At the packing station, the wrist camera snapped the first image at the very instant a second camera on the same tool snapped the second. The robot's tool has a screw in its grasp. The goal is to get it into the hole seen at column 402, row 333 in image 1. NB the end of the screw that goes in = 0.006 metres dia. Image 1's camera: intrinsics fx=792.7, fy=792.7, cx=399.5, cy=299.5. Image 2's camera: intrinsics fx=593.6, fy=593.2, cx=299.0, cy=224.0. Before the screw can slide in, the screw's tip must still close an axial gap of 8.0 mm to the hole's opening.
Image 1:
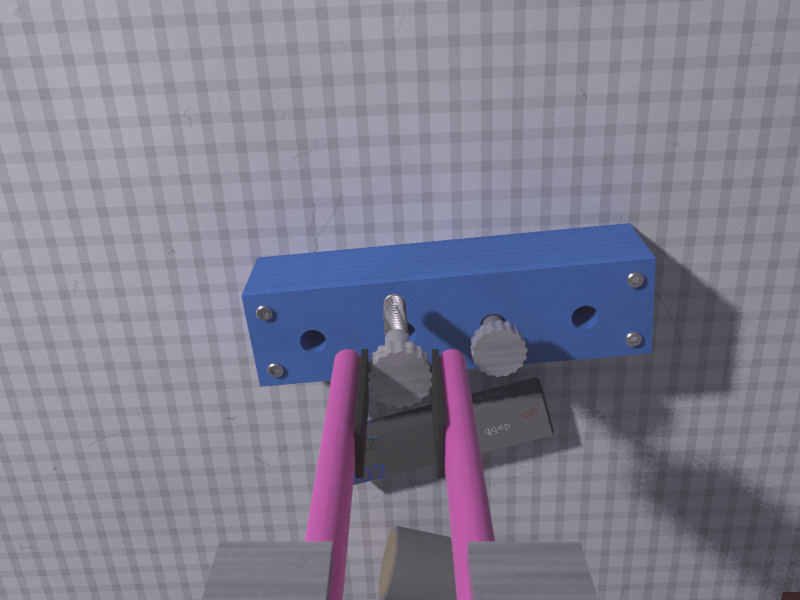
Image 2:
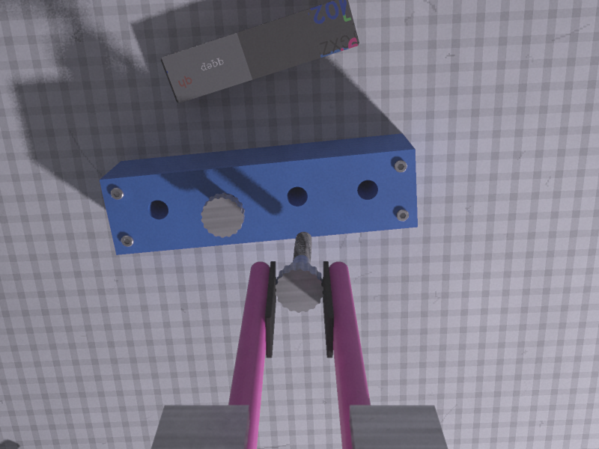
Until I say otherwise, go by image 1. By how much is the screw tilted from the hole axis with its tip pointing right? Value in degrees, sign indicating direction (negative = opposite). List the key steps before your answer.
Tip at (394, 303)
30 mm back along its center line: (398, 358)
If it were straight, that would be at (393, 361)
The difference has a component of 5.1 px right
At about 4.36 px/mm, that's 5.1 / 4.36 = 1.2 mm
Its rear end leans asin(1.2 / 30) = 2° that way, so its tip points left
Answer: -2
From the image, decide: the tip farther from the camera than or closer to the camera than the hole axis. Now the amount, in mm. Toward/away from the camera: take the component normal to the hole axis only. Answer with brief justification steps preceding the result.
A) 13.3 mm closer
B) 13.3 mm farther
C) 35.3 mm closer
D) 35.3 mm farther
Image 1: tip at (394, 303), hole at (402, 333)
Image 2: tip at (303, 238), hole at (297, 196)
Let g be the gap along the axis, d the offset away from image 1's camera, and s the offset to the right in image 1
s ≈ -2.3 mm
In image 1 it looks -7.9 mm out along the axis: 0.47 g + 0.88 d + 0.01 s = -7.9
In image 2 it looks 15.0 mm out along the axis: 0.3 g - 0.95 d + 0.01 s = 15.0
Solving: g = 8.1 mm, d = -13.3 mm
Answer: A
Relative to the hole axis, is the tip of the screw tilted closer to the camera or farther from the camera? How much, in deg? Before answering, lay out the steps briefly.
If it were straight, the screw would be seen about 26° from end-on
It's seen about 25° from end-on
Its rear end leans 26 - 25 = 1° closer to the camera, so its tip points farther from the camera
Answer: 1° farther
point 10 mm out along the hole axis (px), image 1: (402, 351)
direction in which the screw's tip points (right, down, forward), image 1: [-0.04, -0.42, 0.91]
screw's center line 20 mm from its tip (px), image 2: (301, 262)
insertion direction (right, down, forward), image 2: [0.00, -0.35, 0.94]
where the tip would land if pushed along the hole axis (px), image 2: (303, 230)
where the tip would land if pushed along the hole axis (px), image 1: (394, 290)
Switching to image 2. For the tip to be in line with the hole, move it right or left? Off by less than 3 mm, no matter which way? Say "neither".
neither
